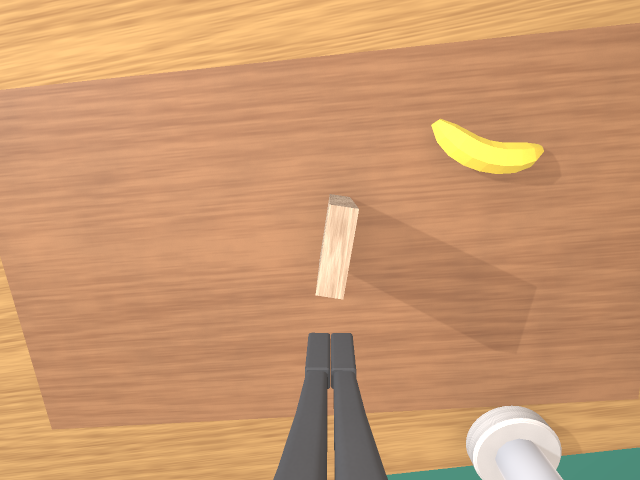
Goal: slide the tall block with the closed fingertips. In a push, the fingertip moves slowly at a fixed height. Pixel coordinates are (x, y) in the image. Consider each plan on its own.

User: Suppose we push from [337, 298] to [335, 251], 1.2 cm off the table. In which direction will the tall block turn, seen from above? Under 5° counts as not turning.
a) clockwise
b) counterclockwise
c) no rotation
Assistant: c

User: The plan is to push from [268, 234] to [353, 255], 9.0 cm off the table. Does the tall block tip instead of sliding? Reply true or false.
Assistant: true

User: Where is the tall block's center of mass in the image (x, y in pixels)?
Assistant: [335, 238]

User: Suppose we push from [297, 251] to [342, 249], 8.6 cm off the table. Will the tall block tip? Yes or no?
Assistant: Yes

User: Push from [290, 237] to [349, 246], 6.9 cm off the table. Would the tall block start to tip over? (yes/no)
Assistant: yes

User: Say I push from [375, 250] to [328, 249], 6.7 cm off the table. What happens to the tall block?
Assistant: It starts to tip over.
